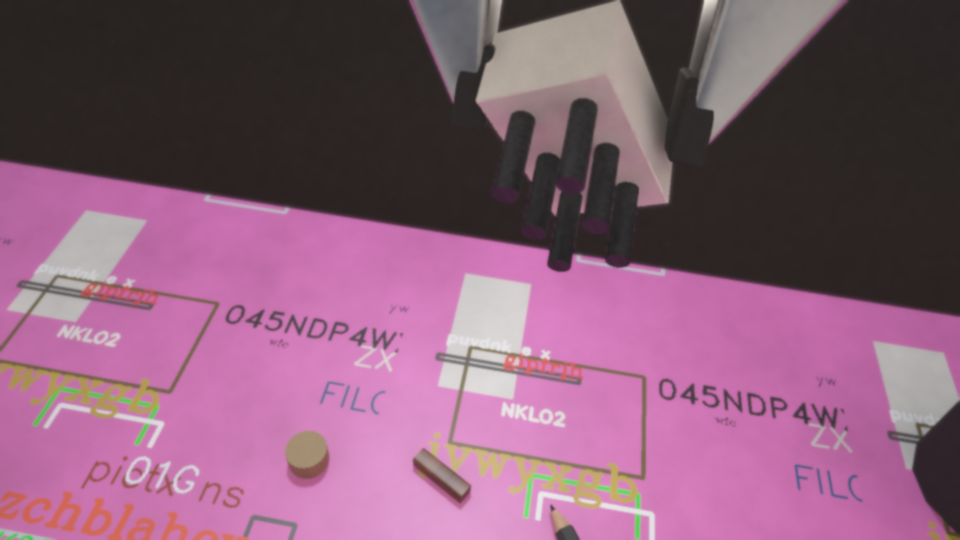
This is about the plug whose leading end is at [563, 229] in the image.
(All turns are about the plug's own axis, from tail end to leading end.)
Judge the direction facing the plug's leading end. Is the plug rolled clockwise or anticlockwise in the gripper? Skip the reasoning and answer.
Anticlockwise

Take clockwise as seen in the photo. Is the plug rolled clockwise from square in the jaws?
No
